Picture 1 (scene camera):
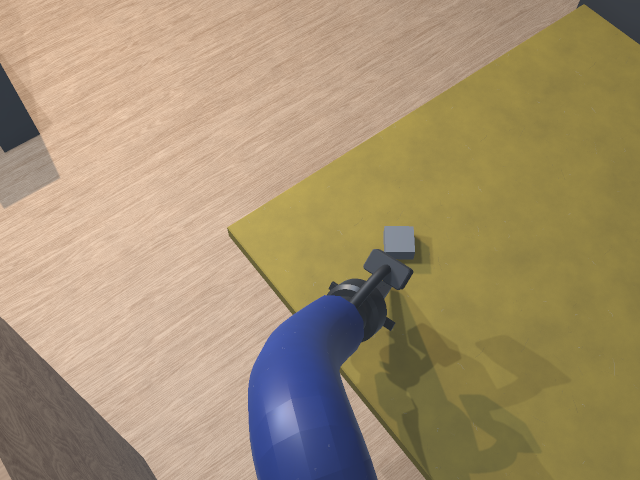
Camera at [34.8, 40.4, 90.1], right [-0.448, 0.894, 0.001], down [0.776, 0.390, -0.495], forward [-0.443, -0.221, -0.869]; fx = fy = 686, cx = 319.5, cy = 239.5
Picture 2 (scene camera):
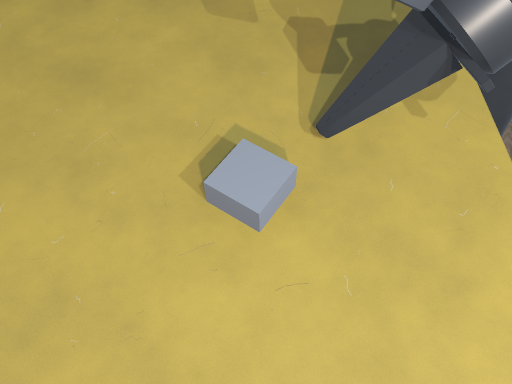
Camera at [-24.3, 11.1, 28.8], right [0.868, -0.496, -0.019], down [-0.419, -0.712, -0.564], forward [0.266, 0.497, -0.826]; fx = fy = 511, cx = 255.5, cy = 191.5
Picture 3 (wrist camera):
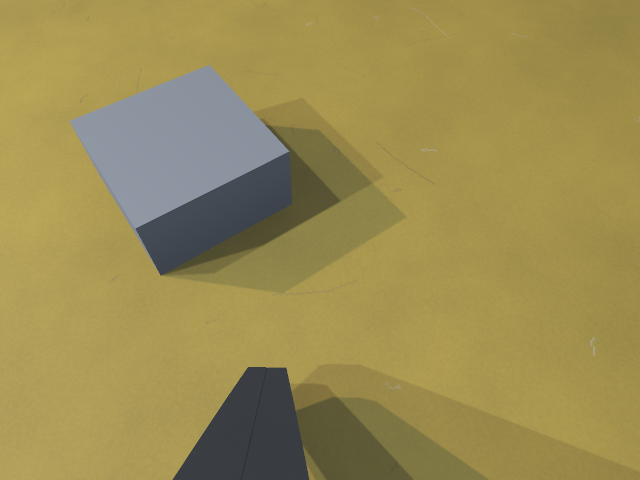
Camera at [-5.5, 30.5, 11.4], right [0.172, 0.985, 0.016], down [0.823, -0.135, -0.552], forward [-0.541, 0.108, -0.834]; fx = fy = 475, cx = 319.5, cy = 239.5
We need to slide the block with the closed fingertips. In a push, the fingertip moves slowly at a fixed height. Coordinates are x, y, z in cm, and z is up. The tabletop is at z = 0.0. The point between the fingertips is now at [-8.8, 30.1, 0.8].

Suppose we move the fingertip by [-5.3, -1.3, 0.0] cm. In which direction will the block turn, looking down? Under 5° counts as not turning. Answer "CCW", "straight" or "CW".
straight
